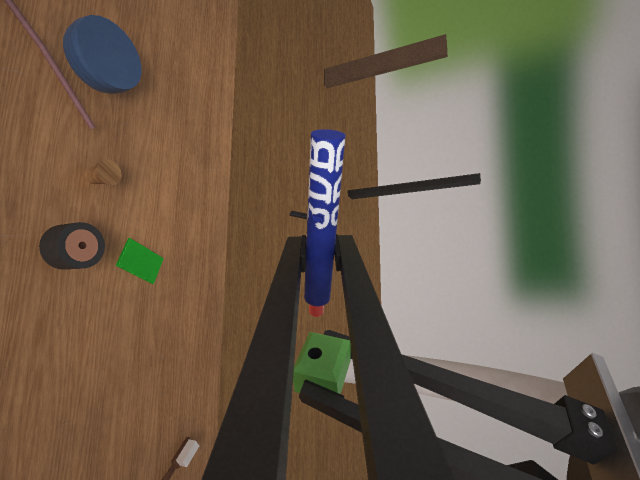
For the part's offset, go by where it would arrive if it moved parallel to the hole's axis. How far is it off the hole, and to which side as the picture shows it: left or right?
2 mm to the right
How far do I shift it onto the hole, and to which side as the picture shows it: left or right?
2 mm to the left
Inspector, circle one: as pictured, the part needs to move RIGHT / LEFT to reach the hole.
Left
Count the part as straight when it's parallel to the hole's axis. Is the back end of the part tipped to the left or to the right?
right
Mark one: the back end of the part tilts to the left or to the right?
right
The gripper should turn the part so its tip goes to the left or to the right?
So the tip goes to the right.
